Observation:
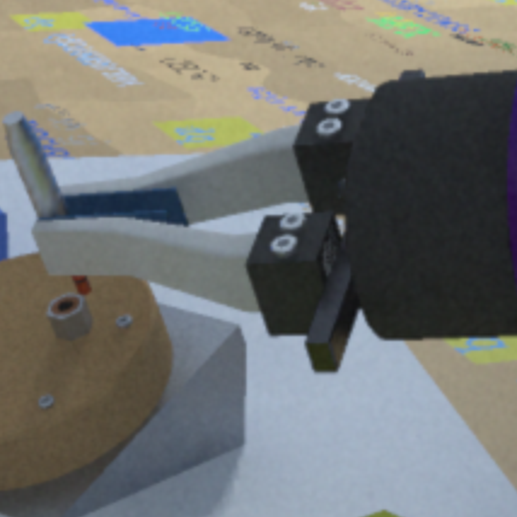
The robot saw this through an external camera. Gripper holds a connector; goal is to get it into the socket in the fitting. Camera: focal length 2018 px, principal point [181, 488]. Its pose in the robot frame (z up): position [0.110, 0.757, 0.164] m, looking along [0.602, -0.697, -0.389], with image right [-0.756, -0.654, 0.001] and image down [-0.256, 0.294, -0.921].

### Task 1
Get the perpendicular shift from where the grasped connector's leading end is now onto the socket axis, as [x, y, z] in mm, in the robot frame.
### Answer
[2.9, 4.7, -2.2]
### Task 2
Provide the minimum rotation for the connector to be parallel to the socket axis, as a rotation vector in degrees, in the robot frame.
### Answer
[1, 0, 0]
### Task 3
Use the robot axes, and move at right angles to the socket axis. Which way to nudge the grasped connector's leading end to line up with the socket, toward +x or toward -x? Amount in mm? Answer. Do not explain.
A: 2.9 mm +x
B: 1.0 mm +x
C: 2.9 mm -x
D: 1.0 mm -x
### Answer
A
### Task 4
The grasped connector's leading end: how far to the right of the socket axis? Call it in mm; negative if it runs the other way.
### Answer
5.9
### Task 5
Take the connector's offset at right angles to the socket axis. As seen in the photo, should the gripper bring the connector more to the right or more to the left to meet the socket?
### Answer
It should bring it more to the left.
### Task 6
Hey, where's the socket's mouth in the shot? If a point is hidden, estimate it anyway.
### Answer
[65, 305]
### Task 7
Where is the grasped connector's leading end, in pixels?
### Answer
[85, 292]
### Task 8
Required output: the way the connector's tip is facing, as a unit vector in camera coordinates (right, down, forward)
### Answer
[0.28, 0.69, 0.66]
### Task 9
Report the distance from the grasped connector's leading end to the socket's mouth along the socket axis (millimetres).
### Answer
0.9
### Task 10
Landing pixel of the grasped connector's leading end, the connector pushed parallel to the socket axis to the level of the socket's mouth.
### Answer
[86, 295]
